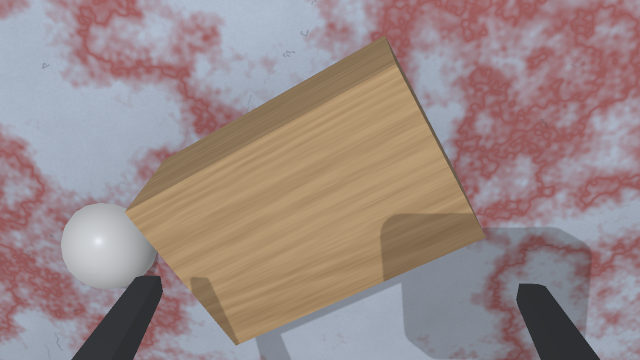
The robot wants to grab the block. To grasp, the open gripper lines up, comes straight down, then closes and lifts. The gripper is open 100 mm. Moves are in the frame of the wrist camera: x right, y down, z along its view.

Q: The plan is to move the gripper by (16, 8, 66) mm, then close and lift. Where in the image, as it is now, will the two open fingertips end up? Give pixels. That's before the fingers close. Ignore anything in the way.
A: (250, 271) and (495, 276)

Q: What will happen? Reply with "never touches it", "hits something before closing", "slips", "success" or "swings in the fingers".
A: hits something before closing

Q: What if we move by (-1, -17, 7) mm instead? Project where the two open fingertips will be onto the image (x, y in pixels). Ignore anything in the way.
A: (166, 222) and (507, 228)

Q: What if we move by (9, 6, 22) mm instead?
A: (209, 286) and (518, 293)
